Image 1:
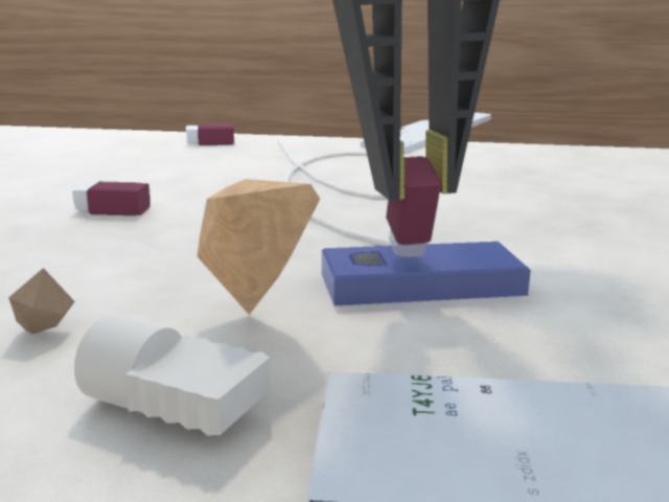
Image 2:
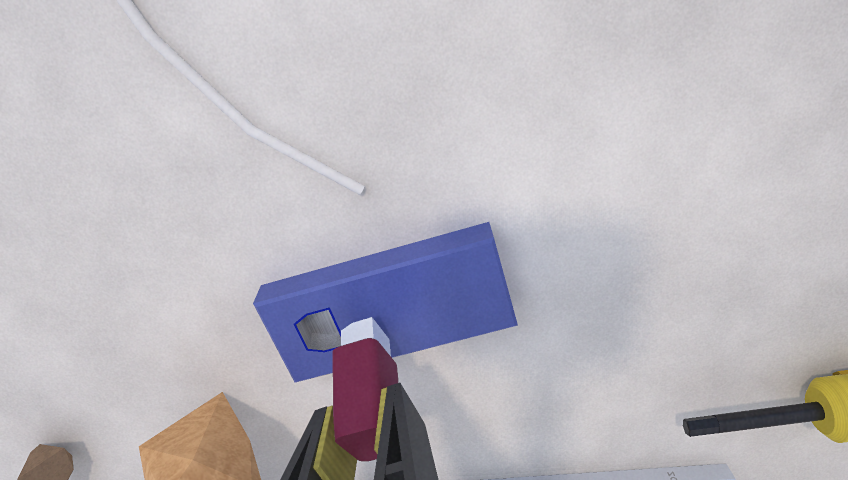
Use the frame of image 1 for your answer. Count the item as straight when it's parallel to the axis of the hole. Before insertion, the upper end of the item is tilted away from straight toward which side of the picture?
Right
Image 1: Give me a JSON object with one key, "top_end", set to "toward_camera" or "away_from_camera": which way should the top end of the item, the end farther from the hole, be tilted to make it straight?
{"top_end": "away_from_camera"}
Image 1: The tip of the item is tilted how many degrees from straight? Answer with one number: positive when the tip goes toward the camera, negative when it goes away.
-21°
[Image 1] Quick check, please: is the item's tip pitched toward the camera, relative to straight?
No
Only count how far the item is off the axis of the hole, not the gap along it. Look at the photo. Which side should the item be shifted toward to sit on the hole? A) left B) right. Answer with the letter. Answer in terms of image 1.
A
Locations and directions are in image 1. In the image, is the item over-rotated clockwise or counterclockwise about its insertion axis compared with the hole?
counterclockwise
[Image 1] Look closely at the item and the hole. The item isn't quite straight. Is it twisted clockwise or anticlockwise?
anticlockwise
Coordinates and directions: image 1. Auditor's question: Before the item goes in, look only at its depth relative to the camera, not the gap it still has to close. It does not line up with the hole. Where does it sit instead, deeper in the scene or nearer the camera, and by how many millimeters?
Deeper in the scene, 2.3 mm
